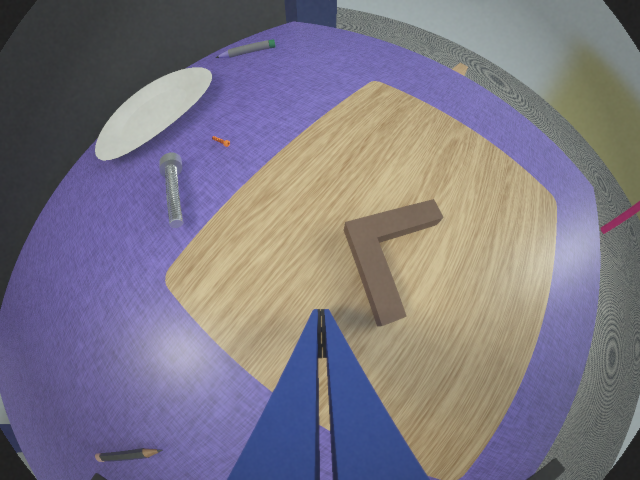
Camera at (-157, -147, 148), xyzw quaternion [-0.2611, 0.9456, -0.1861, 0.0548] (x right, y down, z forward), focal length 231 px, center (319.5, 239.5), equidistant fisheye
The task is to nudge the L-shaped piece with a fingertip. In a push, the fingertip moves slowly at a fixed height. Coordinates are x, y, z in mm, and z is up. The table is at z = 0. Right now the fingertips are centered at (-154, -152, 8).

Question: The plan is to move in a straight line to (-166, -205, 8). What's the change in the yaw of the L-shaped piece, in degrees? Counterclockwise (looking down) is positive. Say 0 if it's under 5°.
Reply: 0
